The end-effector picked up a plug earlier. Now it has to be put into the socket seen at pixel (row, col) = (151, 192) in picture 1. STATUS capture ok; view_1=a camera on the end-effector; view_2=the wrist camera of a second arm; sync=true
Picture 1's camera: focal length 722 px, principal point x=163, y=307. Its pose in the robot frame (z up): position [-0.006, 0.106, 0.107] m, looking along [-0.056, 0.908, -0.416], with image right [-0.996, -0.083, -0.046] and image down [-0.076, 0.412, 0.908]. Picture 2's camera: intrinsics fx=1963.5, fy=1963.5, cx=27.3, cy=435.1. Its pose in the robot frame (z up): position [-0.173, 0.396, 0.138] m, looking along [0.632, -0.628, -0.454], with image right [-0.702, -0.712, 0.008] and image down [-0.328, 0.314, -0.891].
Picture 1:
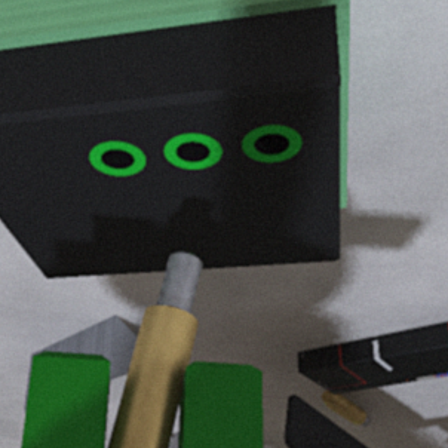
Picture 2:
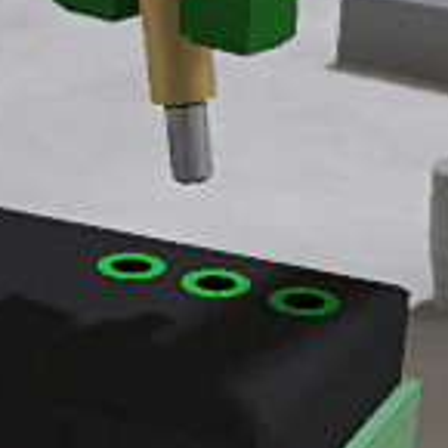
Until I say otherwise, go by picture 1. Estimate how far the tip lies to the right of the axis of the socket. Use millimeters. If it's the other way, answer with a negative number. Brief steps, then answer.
Tip at x=186, y=257, socket at x=192, y=151
Gap along the axis ≈ 16.3 mm
Pushed straight in, it lands at x=189, y=173
Its miss has a component of 2.2 px to the left
Scale that way ≈ 5.99 px/mm
Offset = 2.2 / 5.99 = 0.4 mm
Answer: -0.4
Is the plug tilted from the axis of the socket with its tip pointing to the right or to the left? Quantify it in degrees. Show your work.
Tip at x=186, y=257
30 mm back along its center line: x=141, y=435
If it were straight, that would be at x=180, y=440
The difference has a component of 38.9 px to the left
At about 6.92 px/mm, that's 38.9 / 6.92 = 5.6 mm
Its back end leans asin(5.6 / 30) = 11° that way, so its tip points to the right
Answer: 11° right
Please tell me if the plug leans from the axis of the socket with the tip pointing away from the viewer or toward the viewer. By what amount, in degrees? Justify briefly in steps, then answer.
If it were straight, the plug would be seen about 61° from end-on
It's seen about 62° from end-on
Its back end leans 62 - 61 = 1° away from the viewer, so its tip points toward the viewer
Answer: 1° toward
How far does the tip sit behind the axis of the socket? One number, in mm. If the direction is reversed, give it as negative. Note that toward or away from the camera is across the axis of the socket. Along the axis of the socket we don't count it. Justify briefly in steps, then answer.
Picture 1: tip at x=186, y=257, socket at x=192, y=151
Picture 2: tip at x=193, y=180, socket at x=215, y=283
Let g be the gap along the axis, d the offset away from picture 1's camera, and s the offset to the right in picture 1
s ≈ -0.4 mm
In picture 1 it looks 16.7 mm out along the axis: 0.8 g + 0.6 d = 16.7
In picture 2 it looks 13.2 mm out along the axis: 0.92 g - 0.32 d - 0.21 s = 13.2
Solving: g = 16.4 mm, d = 6.0 mm
Answer: 6.0
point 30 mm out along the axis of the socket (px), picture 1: x=187, y=320
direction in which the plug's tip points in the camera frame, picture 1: [0.23, -0.89, 0.40]
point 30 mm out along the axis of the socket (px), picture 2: x=227, y=69
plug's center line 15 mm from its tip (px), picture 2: x=180, y=66
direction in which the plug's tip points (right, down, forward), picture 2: [0.14, 0.93, 0.34]
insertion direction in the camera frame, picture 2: [-0.01, 0.89, 0.45]
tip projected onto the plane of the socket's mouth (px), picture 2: x=187, y=295
